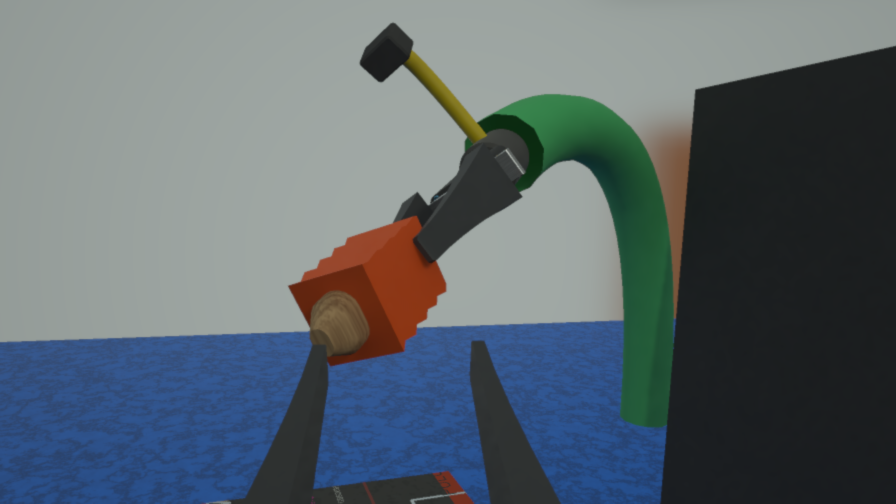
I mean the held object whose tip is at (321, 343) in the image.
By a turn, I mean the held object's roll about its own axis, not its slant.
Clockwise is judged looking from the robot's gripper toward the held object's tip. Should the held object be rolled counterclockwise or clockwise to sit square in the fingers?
Clockwise
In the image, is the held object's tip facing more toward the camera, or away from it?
Toward
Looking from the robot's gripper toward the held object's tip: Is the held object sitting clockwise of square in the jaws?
No
